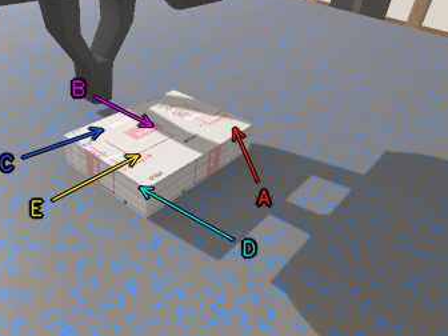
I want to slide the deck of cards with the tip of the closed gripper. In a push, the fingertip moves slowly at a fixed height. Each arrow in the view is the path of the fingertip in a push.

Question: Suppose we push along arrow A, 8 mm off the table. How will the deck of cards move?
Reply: It slides, and turns counterclockwise by about 25° (seen from above).

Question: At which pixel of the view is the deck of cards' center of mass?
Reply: (162, 142)

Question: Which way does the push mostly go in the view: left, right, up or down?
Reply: up

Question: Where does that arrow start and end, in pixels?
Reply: From (257, 181) to (234, 128)
